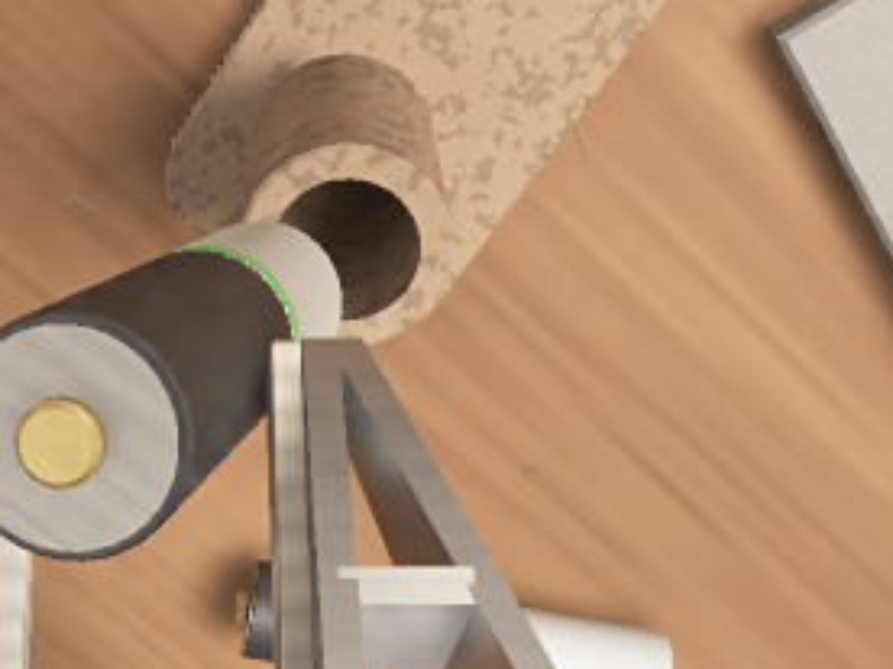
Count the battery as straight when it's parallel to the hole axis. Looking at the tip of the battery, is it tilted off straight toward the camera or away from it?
Away
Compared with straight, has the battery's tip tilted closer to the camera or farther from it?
Farther from the camera.
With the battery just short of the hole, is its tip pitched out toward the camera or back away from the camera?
Back away from the camera
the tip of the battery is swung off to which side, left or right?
right
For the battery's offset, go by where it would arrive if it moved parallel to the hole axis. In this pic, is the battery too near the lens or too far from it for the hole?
Too near
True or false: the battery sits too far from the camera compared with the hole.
False
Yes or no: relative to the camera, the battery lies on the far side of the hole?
No
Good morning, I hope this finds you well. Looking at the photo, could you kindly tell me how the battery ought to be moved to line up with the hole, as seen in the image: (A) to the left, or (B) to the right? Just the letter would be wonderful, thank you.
B
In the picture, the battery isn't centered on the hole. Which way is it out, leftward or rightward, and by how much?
Leftward, 5.8 mm
